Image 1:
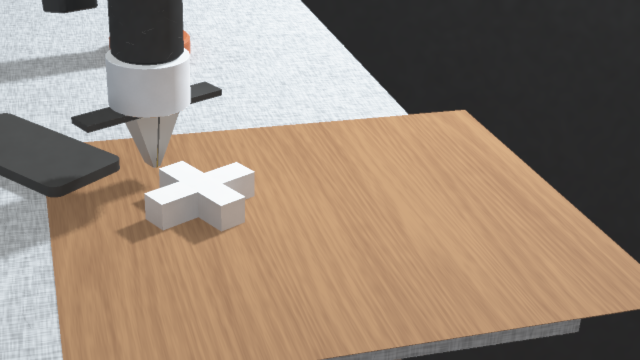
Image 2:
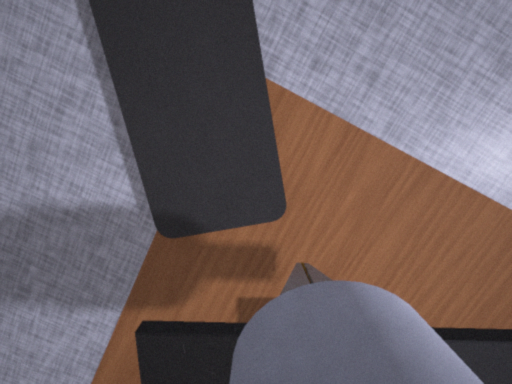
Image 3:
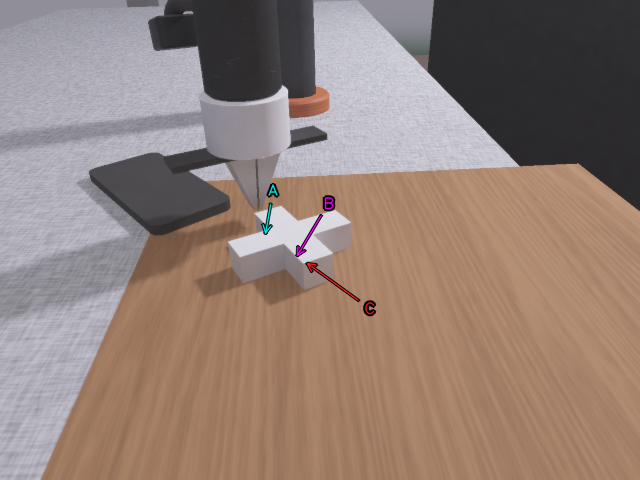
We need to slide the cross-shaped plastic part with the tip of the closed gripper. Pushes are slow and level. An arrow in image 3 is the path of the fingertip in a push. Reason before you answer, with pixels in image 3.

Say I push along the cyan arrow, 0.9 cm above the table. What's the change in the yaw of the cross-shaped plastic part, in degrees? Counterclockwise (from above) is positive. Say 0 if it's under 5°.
Center of mass: [291, 244]
Path: [270, 204] to [265, 232]
Looking along the push, its line passes 2.1 cm right of the center of mass.
Pushing on the right turns it counterclockwise.
Answer: 9
